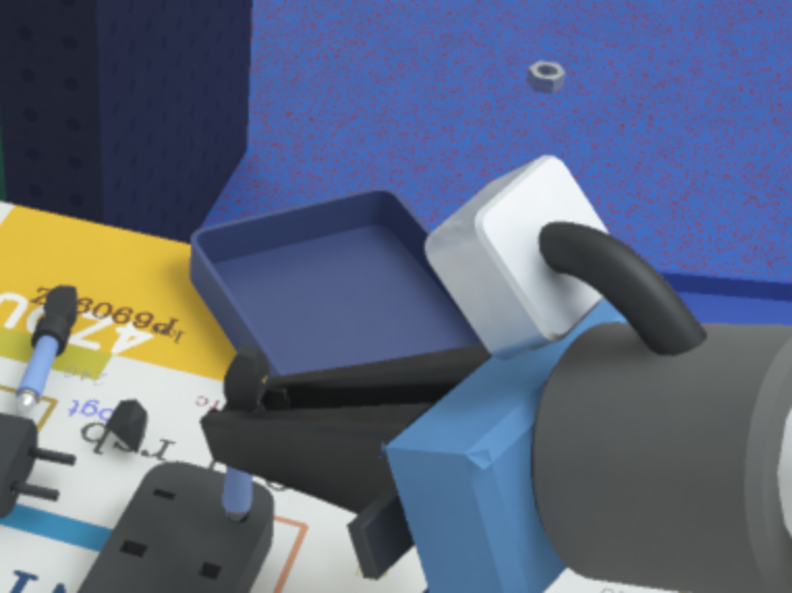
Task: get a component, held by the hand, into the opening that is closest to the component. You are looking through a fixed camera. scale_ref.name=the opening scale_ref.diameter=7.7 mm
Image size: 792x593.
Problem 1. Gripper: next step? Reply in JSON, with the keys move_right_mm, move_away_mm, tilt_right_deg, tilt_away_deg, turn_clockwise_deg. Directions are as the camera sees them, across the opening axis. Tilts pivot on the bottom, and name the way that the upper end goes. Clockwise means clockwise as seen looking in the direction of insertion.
{"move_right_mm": 0.8, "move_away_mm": 3.9, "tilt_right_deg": -2, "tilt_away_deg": -2, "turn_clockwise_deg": 0}
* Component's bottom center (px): (235, 516)
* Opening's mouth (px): (238, 515)
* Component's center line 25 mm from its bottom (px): (239, 464)
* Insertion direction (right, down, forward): [-0.02, 0.75, 0.66]
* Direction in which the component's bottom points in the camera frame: [-0.05, 0.77, 0.63]
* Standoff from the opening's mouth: 3.2 mm
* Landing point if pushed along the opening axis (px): (235, 523)
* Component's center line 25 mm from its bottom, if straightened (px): (237, 466)
